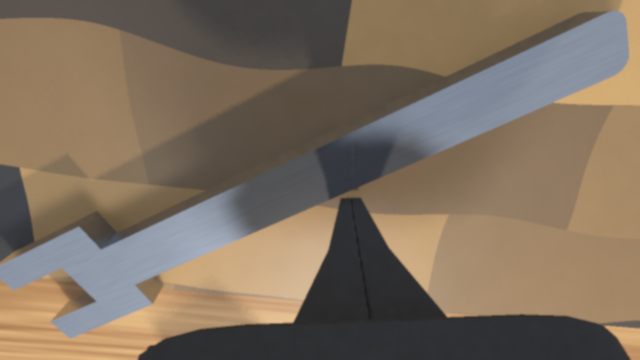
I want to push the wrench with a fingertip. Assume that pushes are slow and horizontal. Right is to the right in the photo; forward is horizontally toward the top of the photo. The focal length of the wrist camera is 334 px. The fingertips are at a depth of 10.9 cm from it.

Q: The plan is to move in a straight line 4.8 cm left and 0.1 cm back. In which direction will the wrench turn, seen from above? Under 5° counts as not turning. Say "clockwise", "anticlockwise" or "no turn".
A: no turn
